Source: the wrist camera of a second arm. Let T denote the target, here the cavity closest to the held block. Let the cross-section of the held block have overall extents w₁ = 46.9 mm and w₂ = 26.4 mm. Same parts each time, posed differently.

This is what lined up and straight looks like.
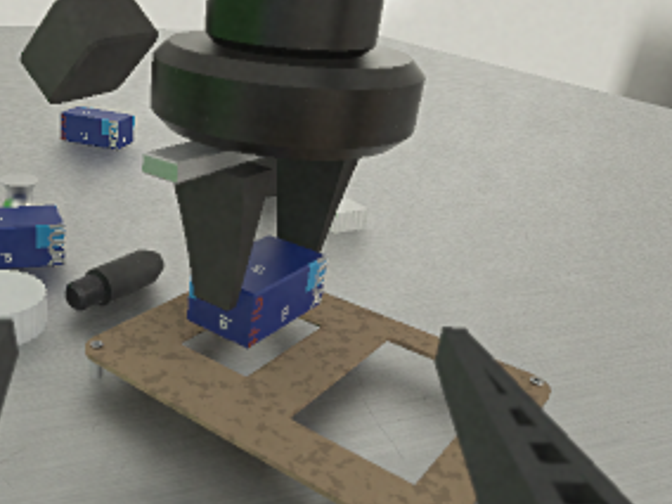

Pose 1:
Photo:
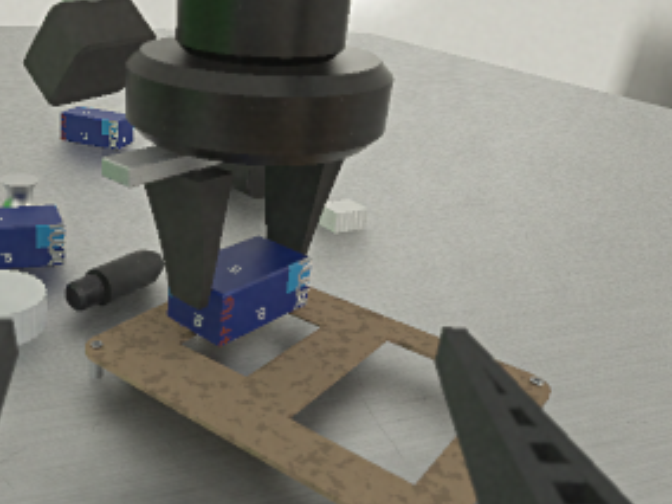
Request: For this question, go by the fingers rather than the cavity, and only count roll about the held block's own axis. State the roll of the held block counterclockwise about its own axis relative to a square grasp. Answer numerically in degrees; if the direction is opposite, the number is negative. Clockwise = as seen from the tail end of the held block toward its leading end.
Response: 0
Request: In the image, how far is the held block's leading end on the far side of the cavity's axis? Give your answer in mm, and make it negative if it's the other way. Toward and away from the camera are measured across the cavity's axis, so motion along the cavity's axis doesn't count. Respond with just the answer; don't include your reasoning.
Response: 3.6
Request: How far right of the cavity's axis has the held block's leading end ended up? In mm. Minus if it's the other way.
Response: -6.4
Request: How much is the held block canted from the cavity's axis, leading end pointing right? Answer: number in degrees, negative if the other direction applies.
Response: 2
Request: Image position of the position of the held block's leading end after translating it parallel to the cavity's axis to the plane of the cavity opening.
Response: (236,324)
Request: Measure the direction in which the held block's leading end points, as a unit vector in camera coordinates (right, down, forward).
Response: [-0.03, 0.90, 0.43]
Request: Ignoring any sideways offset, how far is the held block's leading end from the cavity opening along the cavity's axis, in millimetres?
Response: 5.4 mm

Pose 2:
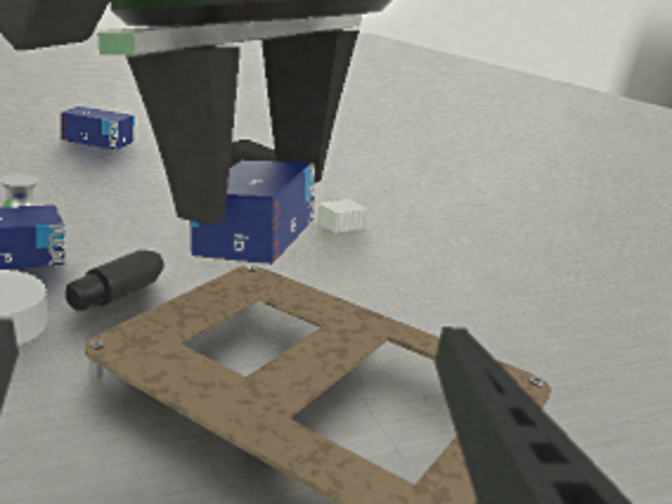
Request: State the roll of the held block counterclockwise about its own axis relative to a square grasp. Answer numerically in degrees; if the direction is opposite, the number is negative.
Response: 16
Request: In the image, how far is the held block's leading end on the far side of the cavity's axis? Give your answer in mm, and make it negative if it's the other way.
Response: -12.2
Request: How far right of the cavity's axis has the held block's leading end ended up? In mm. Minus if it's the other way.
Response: -2.9
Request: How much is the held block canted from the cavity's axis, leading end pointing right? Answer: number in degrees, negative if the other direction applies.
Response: 7
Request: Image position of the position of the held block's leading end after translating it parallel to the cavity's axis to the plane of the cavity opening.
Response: (243,347)
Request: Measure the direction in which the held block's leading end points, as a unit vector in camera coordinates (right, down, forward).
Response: [0.06, 0.94, 0.33]
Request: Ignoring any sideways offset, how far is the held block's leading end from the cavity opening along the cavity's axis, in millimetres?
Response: 42.1 mm
